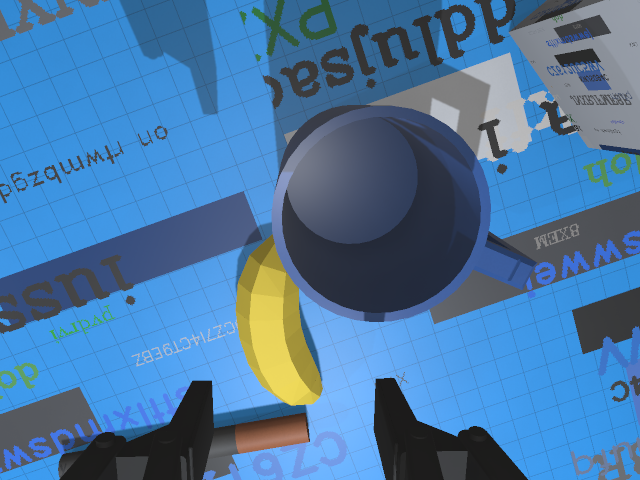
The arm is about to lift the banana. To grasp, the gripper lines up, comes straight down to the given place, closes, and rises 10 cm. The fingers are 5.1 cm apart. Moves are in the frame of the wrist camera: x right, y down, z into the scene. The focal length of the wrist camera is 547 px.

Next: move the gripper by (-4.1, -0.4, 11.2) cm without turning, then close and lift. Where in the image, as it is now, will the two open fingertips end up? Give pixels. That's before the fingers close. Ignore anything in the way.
(176, 333) and (275, 333)

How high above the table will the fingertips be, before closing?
1.8 cm

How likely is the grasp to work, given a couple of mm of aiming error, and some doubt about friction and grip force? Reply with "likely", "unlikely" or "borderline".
unlikely

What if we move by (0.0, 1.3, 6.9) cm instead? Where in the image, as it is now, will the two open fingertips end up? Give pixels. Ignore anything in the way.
(243, 389) and (359, 387)
